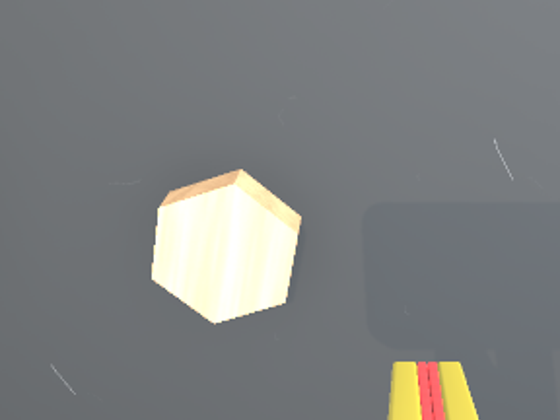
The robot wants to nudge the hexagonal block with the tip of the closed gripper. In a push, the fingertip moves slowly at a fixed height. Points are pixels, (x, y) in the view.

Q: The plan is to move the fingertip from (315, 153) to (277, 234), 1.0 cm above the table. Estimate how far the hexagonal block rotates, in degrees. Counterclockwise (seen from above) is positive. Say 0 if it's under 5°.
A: -24
